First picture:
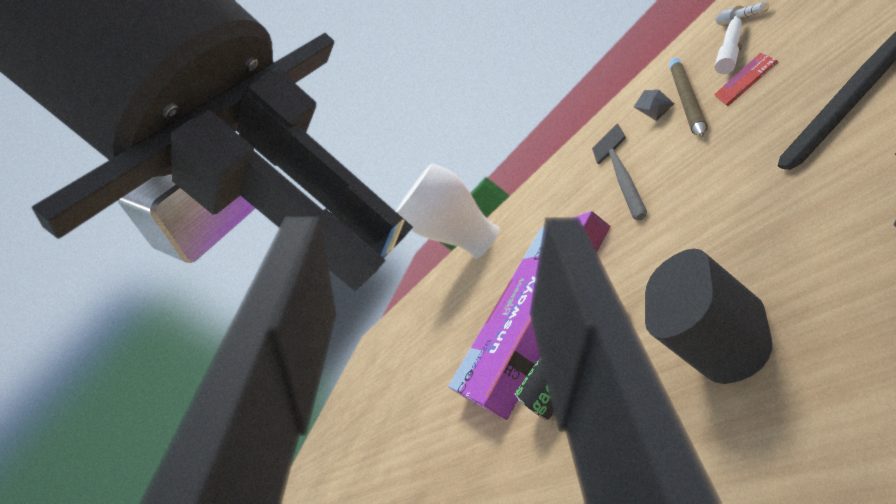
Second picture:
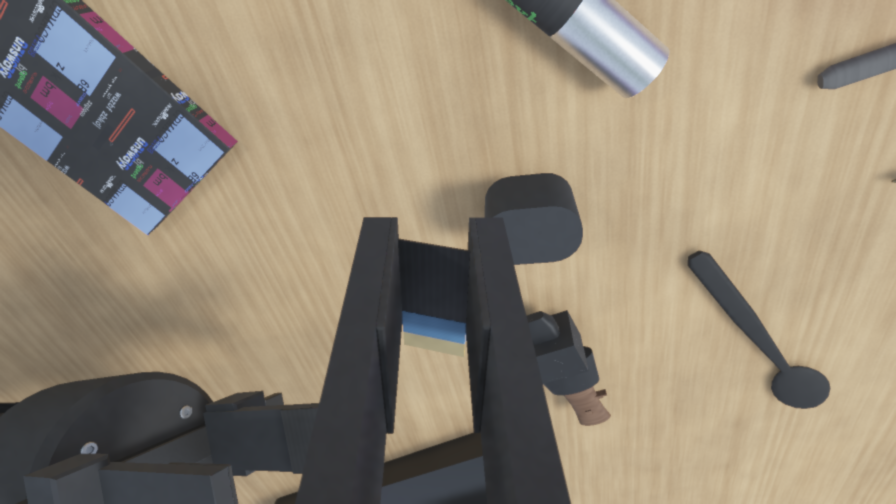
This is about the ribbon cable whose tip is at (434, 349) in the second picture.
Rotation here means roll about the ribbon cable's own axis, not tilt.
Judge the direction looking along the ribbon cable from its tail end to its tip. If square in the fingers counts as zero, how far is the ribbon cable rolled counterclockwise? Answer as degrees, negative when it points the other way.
-15.7
